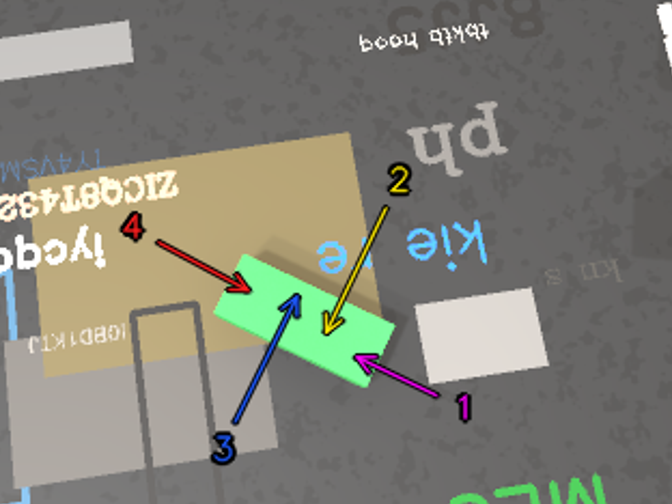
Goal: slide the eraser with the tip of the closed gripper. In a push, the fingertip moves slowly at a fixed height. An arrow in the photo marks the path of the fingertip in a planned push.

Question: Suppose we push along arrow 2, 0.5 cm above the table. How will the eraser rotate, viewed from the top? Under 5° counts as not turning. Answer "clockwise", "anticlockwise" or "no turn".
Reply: clockwise
